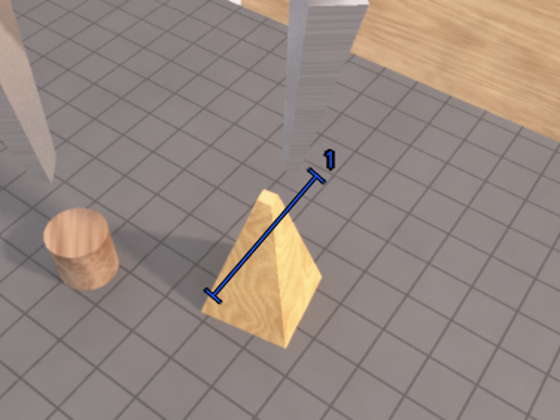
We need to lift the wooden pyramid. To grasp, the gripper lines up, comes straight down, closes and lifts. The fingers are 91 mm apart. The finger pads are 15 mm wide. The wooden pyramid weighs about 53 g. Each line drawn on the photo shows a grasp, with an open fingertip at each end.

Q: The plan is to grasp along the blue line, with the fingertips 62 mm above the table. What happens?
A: It's held firmly, and lifts cleanly.
